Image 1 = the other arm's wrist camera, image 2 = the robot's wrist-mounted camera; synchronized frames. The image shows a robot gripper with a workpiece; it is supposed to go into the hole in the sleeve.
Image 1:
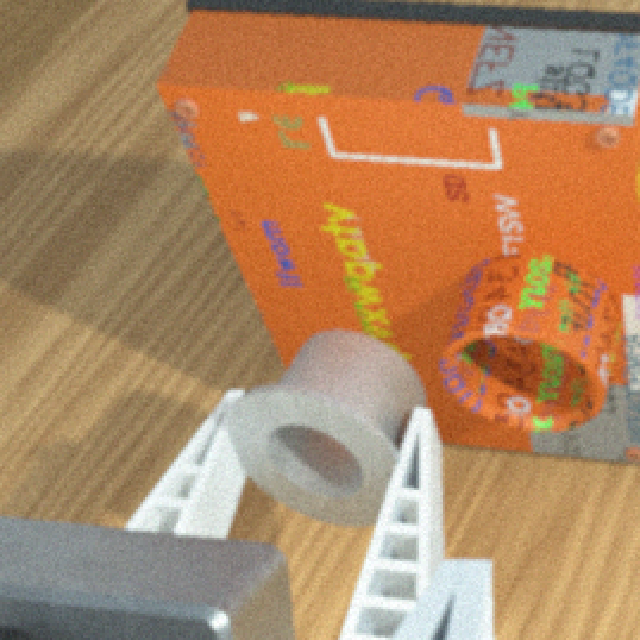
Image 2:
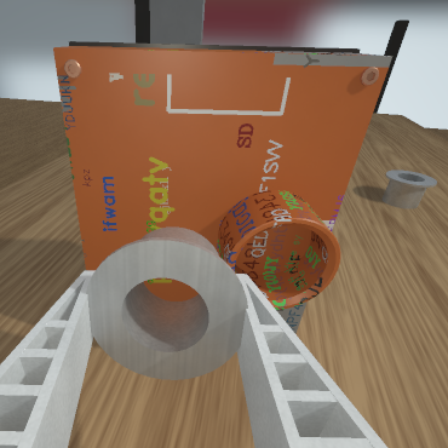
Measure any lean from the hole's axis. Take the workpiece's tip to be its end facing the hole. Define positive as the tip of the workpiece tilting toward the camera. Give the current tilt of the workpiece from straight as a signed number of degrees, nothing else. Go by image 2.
-11.4

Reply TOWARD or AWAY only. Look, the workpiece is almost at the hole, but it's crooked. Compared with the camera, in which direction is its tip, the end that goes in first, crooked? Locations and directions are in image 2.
AWAY

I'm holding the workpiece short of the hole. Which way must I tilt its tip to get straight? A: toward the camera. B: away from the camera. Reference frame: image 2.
A

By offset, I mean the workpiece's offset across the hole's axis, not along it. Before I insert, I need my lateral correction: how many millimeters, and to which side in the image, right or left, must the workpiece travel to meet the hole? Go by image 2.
36.7 mm, right

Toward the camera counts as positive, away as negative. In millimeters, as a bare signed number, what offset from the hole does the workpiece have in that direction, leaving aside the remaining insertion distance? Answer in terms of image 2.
12.9

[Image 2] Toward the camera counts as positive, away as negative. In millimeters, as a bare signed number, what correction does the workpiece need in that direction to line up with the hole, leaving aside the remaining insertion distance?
-12.9

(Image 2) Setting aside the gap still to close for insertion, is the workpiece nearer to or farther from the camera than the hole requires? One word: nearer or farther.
nearer

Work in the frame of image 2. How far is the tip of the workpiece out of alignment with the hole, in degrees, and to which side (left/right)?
2.8 degrees, right

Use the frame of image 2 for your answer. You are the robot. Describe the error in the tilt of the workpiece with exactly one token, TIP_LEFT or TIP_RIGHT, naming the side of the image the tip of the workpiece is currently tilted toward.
TIP_RIGHT
